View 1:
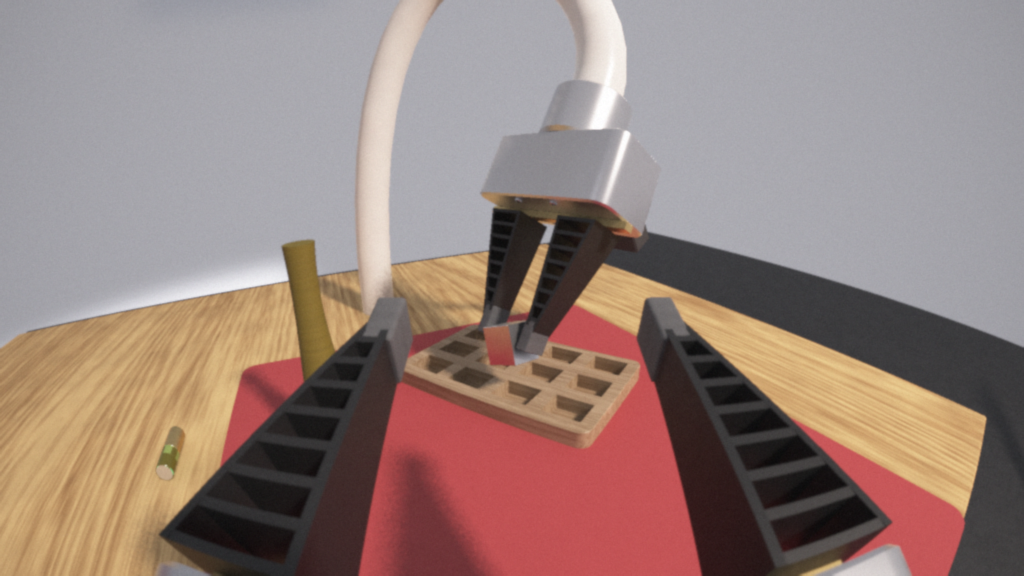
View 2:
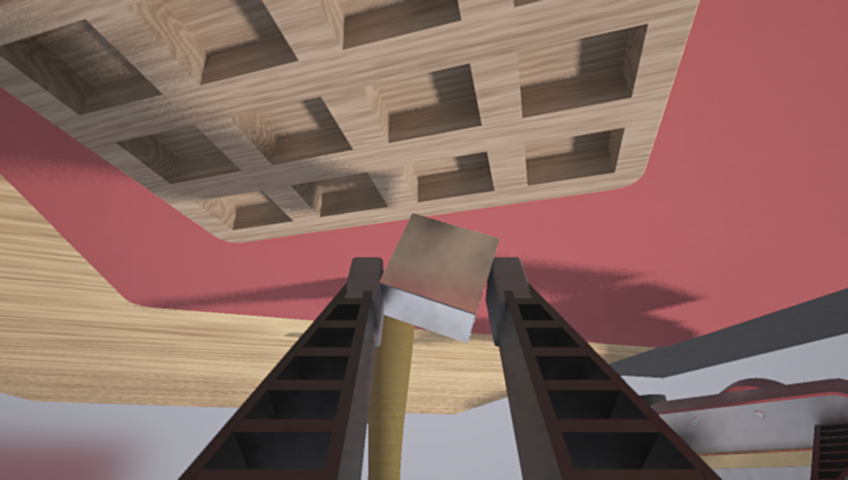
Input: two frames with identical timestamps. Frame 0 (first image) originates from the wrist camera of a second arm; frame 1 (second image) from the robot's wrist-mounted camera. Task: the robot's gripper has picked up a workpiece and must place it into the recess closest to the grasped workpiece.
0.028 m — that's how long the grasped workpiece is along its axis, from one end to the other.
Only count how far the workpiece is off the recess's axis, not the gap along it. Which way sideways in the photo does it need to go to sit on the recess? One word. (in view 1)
right

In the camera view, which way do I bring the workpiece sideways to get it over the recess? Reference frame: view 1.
To the right

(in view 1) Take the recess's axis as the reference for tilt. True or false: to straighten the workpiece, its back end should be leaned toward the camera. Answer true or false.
true

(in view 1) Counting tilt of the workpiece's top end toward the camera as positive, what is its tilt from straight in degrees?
-19.0°

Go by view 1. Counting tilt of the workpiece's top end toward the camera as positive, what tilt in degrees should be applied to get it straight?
19.0°

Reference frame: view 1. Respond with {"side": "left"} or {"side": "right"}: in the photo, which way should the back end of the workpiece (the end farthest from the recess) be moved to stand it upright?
{"side": "right"}

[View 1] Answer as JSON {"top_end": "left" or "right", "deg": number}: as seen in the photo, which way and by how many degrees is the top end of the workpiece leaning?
{"top_end": "left", "deg": 8.4}

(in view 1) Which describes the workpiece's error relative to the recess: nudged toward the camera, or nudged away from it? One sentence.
It's nudged toward the camera.

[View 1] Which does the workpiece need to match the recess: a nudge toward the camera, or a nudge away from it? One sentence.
It needs a nudge away from the camera.
